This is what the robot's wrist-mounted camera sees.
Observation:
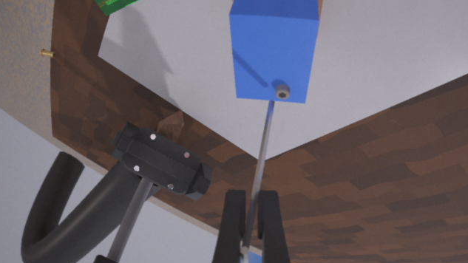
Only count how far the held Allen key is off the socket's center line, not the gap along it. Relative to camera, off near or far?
Far

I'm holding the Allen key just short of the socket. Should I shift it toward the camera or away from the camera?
I should shift it toward the camera.

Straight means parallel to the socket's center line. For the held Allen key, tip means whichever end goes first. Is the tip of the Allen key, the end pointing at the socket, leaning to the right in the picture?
Yes

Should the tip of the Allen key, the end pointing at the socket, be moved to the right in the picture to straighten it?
No

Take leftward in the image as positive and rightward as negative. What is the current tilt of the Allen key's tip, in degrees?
-3°

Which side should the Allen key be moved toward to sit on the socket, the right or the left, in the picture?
right

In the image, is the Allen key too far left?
Yes

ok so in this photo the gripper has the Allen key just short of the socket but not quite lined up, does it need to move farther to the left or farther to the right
farther to the right
